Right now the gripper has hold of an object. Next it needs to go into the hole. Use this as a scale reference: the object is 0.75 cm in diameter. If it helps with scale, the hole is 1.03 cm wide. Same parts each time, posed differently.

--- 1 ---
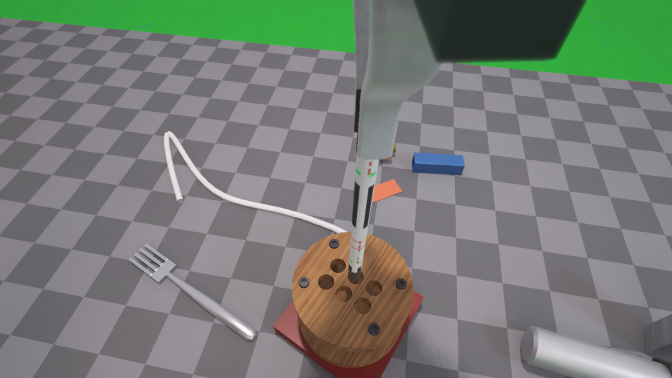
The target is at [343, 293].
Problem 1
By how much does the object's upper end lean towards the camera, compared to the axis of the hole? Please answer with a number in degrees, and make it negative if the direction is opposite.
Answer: 6
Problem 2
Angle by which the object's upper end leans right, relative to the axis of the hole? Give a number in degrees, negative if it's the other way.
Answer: 0
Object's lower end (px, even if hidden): [354, 275]
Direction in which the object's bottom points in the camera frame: [0.00, 0.54, 0.84]

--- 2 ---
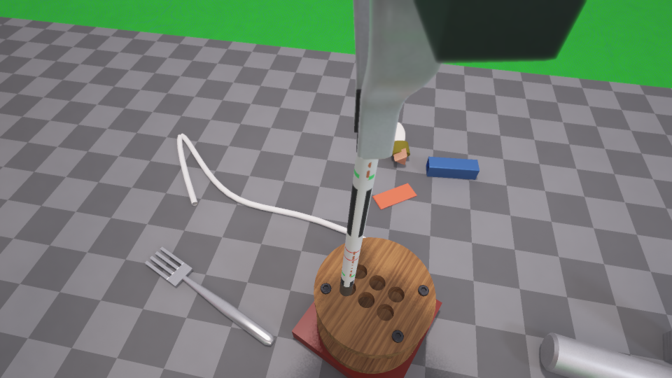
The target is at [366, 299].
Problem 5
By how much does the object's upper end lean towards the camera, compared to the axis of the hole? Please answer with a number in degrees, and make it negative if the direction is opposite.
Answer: 1
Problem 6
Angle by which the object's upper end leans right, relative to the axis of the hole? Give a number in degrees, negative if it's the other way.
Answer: 2
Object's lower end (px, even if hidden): [345, 290]
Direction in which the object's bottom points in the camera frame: [-0.04, 0.60, 0.80]

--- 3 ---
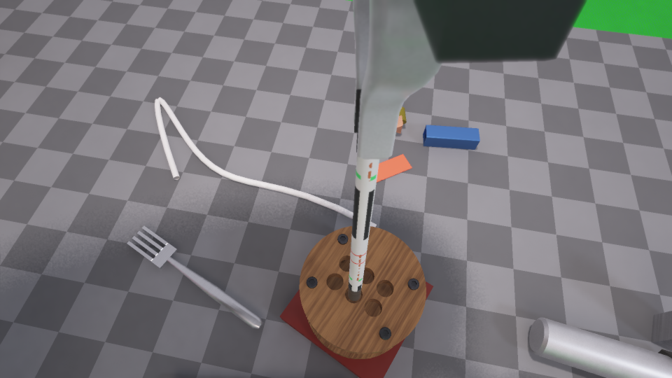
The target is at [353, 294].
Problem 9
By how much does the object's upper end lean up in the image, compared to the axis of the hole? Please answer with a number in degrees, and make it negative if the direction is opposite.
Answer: 9
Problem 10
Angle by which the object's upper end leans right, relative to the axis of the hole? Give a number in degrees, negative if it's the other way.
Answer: 0
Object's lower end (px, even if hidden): [354, 295]
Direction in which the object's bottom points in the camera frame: [0.00, 0.62, 0.79]

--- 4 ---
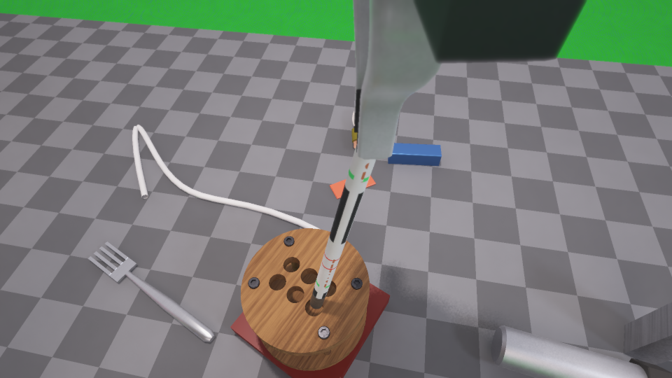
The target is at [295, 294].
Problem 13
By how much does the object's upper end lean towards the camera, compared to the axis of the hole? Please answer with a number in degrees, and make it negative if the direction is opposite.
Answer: 0
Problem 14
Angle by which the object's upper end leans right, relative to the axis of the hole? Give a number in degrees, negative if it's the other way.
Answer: 12
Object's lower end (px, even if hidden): [316, 303]
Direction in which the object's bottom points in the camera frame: [-0.18, 0.64, 0.75]

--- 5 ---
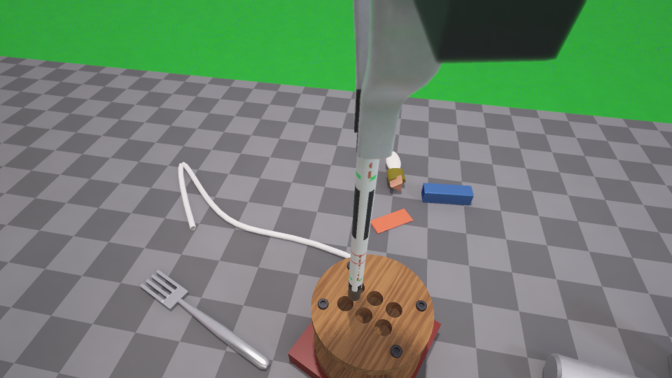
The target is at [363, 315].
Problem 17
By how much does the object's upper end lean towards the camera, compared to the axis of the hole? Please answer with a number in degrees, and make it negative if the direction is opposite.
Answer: 7
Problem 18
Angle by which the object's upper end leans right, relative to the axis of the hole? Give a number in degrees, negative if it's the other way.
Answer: 1
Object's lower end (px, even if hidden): [354, 295]
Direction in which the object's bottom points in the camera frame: [0.00, 0.62, 0.79]
